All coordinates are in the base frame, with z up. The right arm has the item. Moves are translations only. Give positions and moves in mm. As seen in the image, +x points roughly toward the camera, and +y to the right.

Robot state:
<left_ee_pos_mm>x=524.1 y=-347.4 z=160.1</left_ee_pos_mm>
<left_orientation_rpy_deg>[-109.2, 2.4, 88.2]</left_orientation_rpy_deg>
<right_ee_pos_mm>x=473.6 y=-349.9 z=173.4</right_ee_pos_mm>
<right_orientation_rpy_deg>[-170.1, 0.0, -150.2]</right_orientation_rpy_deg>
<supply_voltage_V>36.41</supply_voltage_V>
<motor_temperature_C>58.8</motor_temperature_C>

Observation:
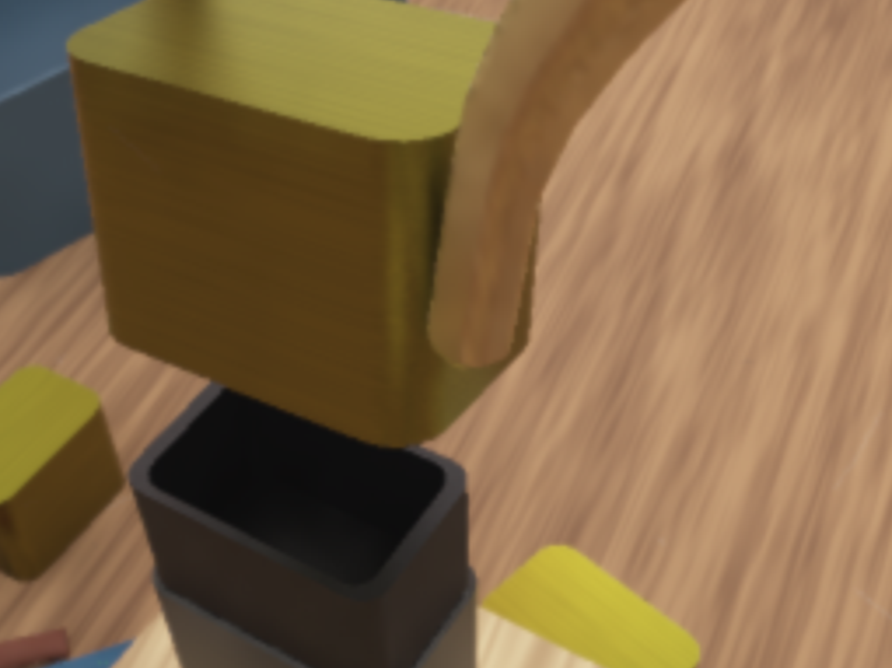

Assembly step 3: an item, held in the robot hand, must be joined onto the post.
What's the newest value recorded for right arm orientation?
[-170.1, 0.0, -150.2]

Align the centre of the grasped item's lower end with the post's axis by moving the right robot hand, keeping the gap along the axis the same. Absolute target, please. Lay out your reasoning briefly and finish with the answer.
Now at x=473.6 y=-349.9 z=173.4
Move by x=2.2 y=-4.7 z=0.0
x: 473.6 + 2.2 = 475.8
y: -349.9 - 4.7 = -354.6
z: 173.4 + 0.0 = 173.4
Answer: x=475.8 y=-354.6 z=173.4
